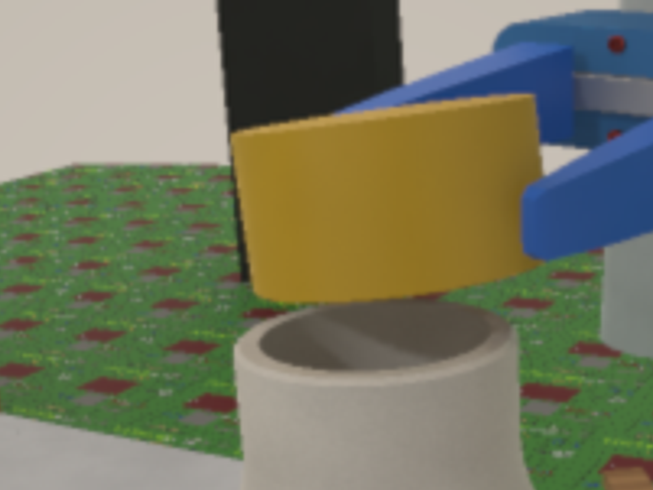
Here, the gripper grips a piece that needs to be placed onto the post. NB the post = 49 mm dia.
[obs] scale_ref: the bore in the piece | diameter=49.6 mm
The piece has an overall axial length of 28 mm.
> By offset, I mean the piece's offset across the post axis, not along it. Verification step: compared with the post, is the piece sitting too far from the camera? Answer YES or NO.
YES
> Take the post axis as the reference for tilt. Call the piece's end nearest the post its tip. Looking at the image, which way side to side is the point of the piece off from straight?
Right
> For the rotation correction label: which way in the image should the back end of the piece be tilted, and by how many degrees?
Right, 4°
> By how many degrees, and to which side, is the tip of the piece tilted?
4° to the right
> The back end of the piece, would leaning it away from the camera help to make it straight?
No
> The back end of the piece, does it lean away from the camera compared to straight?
Yes
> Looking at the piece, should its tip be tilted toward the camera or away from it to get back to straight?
away
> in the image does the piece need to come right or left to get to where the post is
left
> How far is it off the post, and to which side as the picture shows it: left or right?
5.5 mm to the right
